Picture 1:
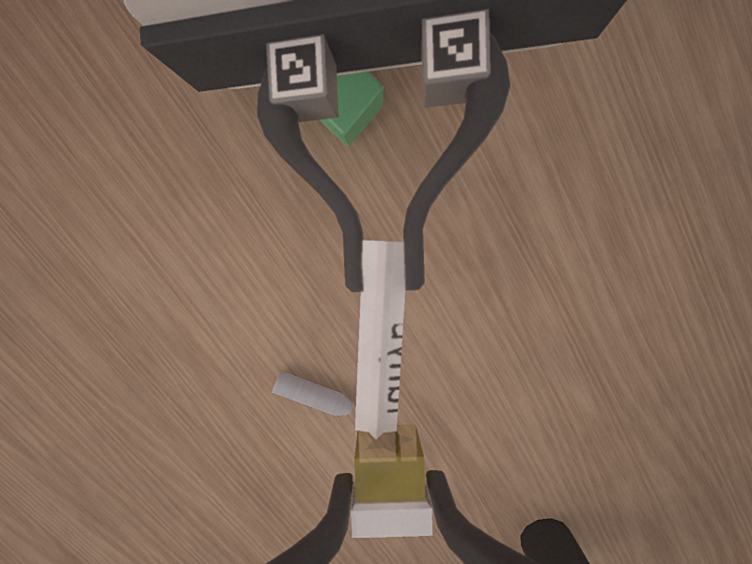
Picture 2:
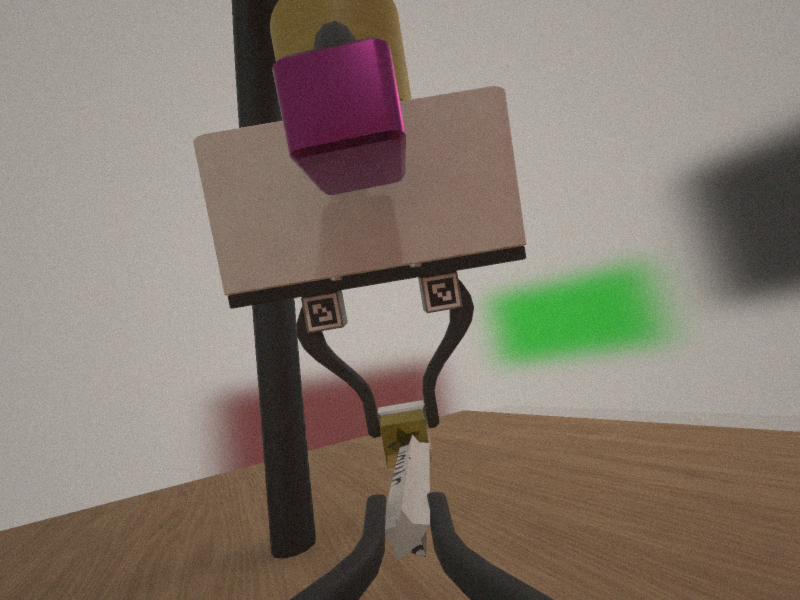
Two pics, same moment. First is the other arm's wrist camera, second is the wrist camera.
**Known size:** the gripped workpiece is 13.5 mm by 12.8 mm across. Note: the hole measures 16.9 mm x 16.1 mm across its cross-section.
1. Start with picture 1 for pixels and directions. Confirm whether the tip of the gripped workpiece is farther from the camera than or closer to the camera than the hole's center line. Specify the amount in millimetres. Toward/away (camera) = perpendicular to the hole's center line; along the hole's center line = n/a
farther, 1.9 mm
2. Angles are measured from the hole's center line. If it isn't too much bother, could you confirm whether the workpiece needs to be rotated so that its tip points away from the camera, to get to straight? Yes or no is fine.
No
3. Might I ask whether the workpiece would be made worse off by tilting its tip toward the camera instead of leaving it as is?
No
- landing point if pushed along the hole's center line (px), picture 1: (376, 437)
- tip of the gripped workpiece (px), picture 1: (375, 426)
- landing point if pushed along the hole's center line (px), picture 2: (415, 446)
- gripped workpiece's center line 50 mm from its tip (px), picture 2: (408, 513)
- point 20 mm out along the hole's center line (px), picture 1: (385, 379)
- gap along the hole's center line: 3.7 mm
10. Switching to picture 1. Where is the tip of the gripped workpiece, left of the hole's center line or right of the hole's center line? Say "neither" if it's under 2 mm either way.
left
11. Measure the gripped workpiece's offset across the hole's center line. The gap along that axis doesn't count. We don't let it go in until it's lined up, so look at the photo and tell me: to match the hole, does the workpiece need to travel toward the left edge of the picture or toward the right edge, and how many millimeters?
Toward the right edge, 3.9 mm
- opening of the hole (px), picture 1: (387, 439)
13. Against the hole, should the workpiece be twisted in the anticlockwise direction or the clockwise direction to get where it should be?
anticlockwise
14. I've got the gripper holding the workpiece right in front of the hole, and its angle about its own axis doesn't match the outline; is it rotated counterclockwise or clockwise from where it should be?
It's rotated 16° clockwise from where it should be.
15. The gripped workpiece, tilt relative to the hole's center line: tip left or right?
left
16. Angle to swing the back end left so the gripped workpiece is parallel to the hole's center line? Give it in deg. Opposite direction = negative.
5
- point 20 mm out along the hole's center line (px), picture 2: (407, 466)
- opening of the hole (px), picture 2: (405, 444)
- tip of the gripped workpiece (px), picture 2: (415, 450)
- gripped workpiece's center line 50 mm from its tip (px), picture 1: (383, 277)
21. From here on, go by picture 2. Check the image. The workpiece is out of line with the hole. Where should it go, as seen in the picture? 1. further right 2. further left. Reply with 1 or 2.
2
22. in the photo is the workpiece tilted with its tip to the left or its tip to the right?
right
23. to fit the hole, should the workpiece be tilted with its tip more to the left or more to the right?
left
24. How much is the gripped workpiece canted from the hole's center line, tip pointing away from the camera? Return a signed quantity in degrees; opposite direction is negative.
5
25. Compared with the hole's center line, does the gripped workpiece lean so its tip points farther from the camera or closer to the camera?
farther
